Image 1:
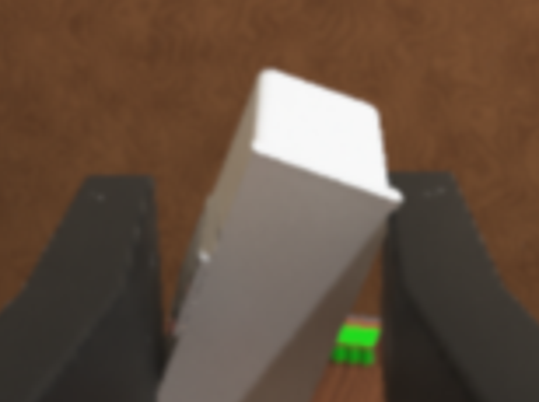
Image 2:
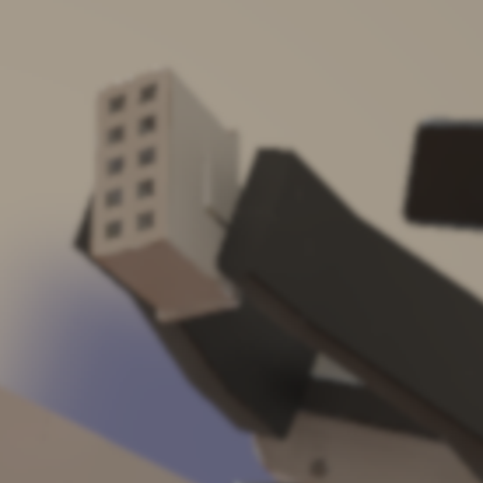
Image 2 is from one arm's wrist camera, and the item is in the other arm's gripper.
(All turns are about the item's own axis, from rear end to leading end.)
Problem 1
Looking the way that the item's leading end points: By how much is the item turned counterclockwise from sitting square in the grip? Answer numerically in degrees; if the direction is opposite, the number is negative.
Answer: -22
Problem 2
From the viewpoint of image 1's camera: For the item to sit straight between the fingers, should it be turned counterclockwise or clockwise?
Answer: counterclockwise
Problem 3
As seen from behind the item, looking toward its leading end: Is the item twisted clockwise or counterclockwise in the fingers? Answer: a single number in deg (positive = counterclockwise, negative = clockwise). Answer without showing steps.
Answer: -22
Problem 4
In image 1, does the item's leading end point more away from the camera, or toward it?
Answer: away
